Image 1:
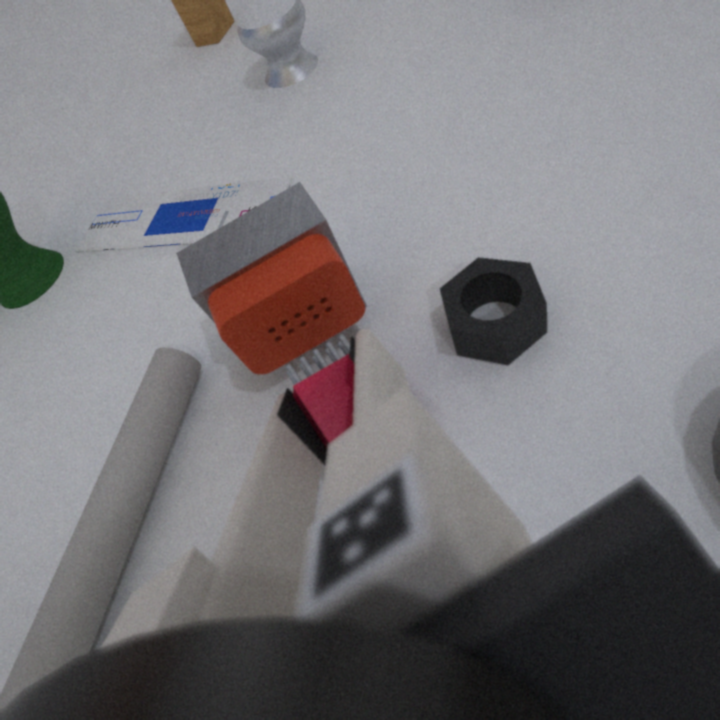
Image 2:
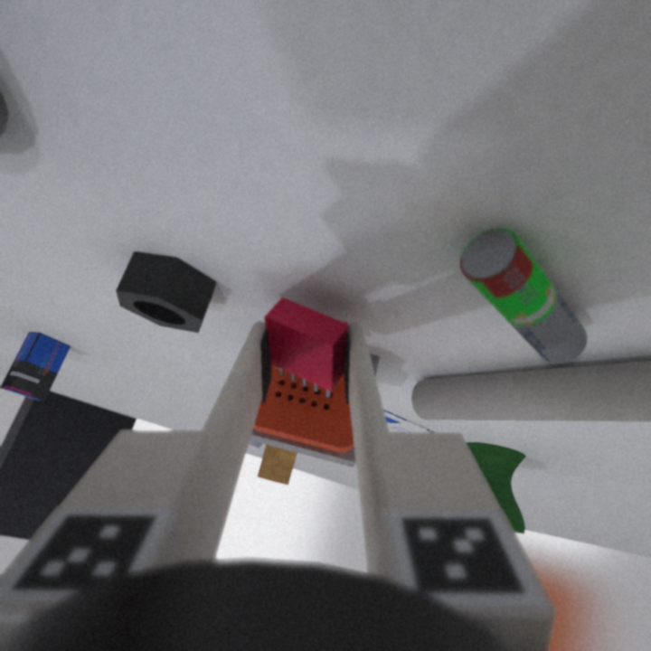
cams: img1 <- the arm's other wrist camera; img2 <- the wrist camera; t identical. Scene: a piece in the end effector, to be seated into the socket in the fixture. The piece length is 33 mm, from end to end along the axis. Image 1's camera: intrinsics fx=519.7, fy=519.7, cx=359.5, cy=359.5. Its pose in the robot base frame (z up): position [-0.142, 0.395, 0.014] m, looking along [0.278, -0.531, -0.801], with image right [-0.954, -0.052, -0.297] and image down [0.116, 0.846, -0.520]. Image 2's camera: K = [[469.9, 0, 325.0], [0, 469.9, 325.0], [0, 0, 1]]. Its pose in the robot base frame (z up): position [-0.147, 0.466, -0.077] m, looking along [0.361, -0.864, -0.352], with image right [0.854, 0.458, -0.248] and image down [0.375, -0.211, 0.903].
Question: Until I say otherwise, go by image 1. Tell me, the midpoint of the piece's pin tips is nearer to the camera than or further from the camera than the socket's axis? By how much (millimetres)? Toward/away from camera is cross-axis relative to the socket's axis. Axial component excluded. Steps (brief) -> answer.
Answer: Image 1: leading end at (314, 353), socket at (301, 320)
Image 2: leading end at (308, 379), socket at (303, 394)
Let g be the gap along the axis, d the offset away from image 1's camera, and s the offset to the right in image 1
s ≈ -1.1 mm
In image 1 it looks 11.9 mm out along the axis: 0.72 g + 0.69 d = 11.9
In image 2 it looks 5.3 mm out along the axis: 0.23 g + 0.84 d + 0.49 s = 5.3
Solving: g = 13.4 mm, d = 3.3 mm
Answer: Further, 3.3 mm

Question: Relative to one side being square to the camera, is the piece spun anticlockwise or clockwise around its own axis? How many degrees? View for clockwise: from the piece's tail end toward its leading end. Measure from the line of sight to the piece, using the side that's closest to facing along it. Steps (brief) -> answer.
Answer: Across its leading end, its midline runs from (286, 369) to (342, 338)
Square to the camera, that would run from (287, 372) to (342, 335)
So it's rolled about 14° clockwise
Answer: Clockwise, 14 degrees

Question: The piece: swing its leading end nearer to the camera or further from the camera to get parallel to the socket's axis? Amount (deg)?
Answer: Further, 21 degrees

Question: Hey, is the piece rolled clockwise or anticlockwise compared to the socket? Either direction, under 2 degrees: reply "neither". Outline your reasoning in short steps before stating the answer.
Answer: Across its leading end, its midline runs from (286, 369) to (342, 338)
Matched to the socket, that would run from (287, 372) to (342, 335)
So it's rolled about 15° clockwise
Answer: Clockwise

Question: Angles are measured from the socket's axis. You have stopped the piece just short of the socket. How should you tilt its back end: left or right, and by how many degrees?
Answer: Left, 6°

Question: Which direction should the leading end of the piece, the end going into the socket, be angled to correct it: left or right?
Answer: right

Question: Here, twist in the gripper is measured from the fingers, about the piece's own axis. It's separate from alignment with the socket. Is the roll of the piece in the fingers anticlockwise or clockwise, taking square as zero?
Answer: Clockwise
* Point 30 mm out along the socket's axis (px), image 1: (333, 382)
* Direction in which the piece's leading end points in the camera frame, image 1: [-0.55, -0.79, 0.27]
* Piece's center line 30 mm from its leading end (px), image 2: (306, 326)
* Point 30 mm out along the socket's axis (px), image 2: (300, 374)
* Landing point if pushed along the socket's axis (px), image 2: (309, 387)
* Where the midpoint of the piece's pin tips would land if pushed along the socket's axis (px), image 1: (301, 327)
